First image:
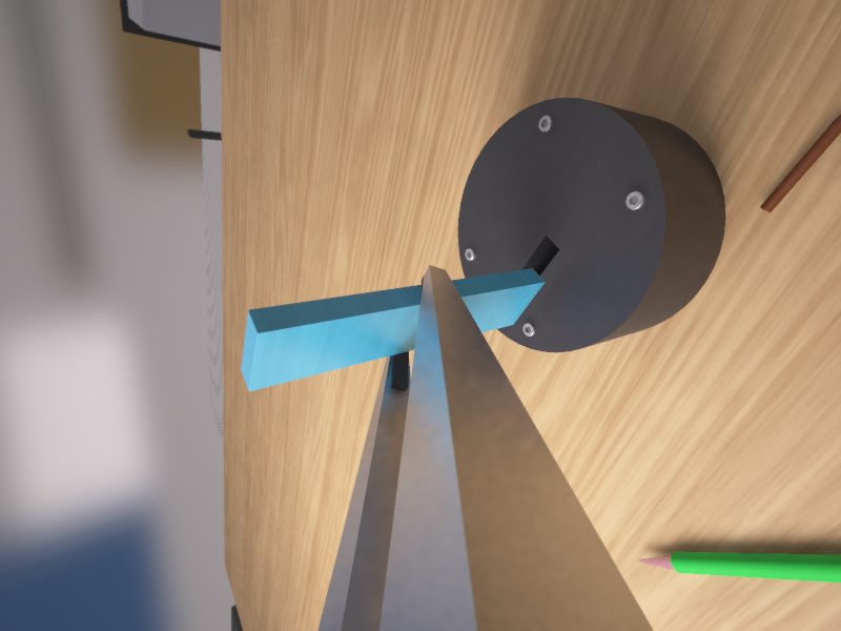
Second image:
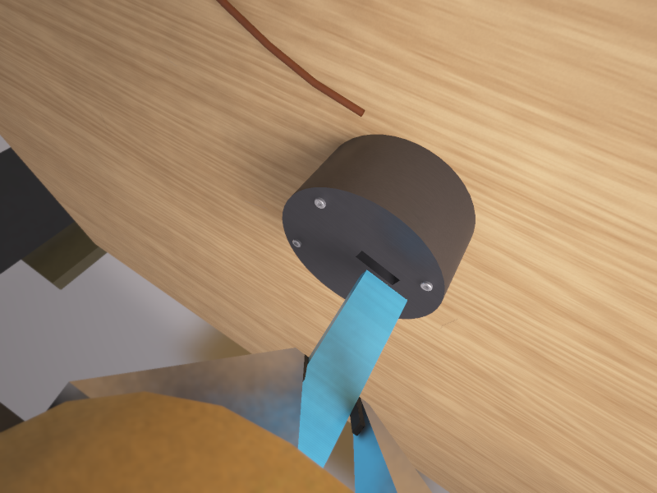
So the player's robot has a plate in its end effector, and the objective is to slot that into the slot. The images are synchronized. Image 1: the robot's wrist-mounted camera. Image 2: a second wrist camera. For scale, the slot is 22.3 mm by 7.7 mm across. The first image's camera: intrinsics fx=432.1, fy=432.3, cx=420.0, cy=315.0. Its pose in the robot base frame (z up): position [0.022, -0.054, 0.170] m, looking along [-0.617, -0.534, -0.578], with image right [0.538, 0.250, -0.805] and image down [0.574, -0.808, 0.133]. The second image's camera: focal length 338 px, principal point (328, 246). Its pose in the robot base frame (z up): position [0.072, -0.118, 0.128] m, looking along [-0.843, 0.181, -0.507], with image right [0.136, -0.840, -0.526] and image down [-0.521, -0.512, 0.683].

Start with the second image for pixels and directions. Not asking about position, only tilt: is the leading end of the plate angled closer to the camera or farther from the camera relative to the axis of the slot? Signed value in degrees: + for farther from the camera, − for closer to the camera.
1
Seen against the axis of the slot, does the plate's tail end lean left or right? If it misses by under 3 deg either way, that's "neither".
neither
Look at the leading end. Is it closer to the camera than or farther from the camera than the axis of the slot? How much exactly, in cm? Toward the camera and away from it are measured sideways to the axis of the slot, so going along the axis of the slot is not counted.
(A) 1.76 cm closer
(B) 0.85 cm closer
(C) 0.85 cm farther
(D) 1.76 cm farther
B
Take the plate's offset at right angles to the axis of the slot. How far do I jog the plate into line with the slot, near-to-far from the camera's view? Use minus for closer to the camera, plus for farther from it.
+8.5 mm
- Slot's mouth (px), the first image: (535, 265)
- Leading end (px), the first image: (522, 297)
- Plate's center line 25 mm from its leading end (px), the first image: (470, 308)
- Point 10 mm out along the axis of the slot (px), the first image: (517, 267)
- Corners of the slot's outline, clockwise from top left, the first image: (546, 235), (559, 249), (526, 294), (514, 280)
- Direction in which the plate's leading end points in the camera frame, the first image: [0.80, -0.16, 0.58]
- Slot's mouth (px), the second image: (377, 268)
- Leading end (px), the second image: (383, 287)
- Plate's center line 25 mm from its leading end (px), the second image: (356, 335)
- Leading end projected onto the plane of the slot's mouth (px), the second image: (395, 267)
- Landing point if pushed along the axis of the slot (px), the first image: (544, 293)
